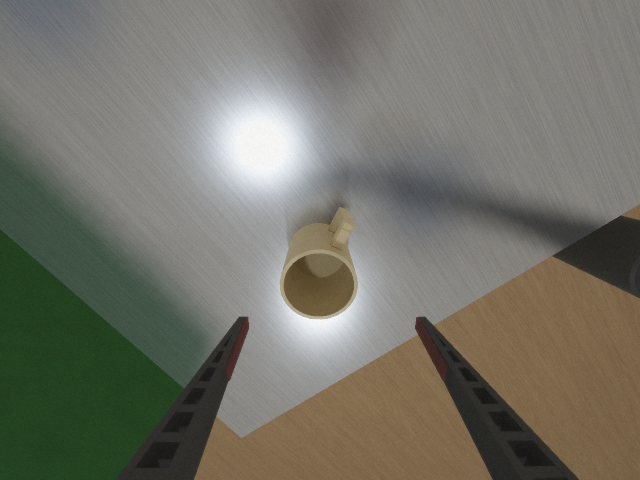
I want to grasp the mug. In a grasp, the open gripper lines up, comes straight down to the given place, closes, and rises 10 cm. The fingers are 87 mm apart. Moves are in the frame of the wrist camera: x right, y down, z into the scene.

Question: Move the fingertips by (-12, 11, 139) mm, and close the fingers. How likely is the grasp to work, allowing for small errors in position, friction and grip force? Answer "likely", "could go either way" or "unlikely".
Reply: could go either way
